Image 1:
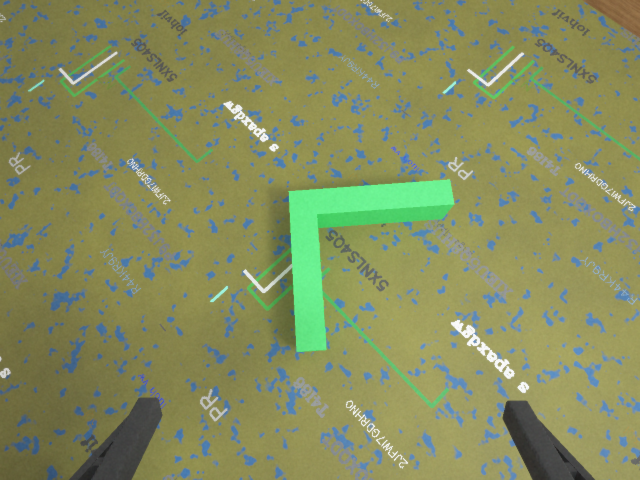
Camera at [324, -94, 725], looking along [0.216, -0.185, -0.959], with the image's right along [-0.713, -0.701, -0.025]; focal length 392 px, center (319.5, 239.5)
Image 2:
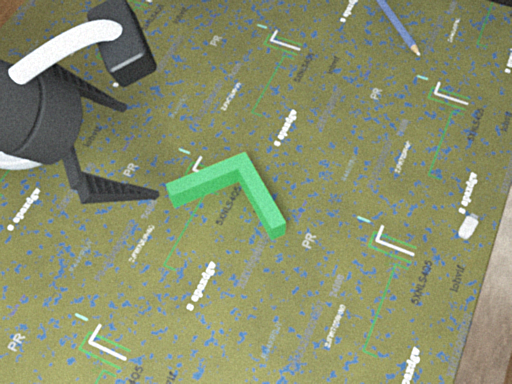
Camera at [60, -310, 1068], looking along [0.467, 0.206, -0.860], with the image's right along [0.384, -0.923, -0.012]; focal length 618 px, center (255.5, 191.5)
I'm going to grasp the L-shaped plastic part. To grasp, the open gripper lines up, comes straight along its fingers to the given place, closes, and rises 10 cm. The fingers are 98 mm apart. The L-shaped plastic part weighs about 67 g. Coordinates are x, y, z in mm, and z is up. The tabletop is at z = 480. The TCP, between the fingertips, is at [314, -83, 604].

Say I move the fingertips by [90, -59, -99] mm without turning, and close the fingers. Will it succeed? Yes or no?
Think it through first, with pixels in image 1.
Open fingertips: [211, 199] and [372, 198]
Their height above the table: 24 mm
Way in: a finger hits the L-shaped plastic part at [381, 205].
Answer: No
